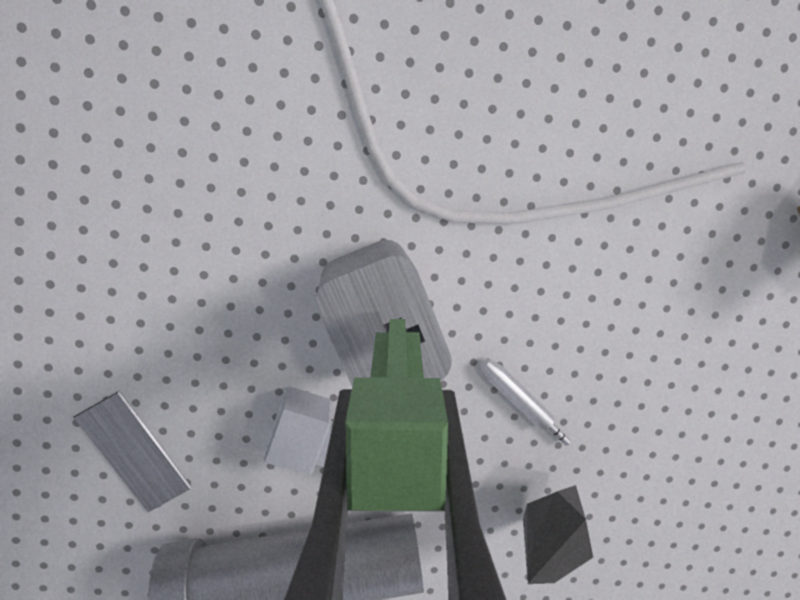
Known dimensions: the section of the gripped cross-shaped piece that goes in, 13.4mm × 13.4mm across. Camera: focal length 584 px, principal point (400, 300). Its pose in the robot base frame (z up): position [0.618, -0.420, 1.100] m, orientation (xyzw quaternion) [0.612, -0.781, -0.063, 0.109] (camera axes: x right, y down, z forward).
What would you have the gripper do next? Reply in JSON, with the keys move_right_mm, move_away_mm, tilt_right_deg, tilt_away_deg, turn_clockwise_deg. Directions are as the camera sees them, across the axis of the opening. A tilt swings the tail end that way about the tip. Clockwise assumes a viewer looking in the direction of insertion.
{"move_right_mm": 0.8, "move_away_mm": 4.9, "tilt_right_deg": 6, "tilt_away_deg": 0, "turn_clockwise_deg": -22}

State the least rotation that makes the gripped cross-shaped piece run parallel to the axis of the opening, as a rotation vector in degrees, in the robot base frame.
[5, 1, 0]

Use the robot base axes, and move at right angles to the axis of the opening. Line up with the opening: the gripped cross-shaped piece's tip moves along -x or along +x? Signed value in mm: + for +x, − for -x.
-5

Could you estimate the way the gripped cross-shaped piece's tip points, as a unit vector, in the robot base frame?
[0.01, -0.10, -1.00]

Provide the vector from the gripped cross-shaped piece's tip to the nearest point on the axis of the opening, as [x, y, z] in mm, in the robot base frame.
[-4.8, -1.1, 0.0]

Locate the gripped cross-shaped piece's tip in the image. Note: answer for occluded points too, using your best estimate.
(397, 339)

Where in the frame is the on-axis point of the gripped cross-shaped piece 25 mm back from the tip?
(397, 370)

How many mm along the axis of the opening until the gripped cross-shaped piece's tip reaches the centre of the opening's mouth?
12 mm

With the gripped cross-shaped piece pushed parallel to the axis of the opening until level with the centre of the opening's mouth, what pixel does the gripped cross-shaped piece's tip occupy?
(394, 328)

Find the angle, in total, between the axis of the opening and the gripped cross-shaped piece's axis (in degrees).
6
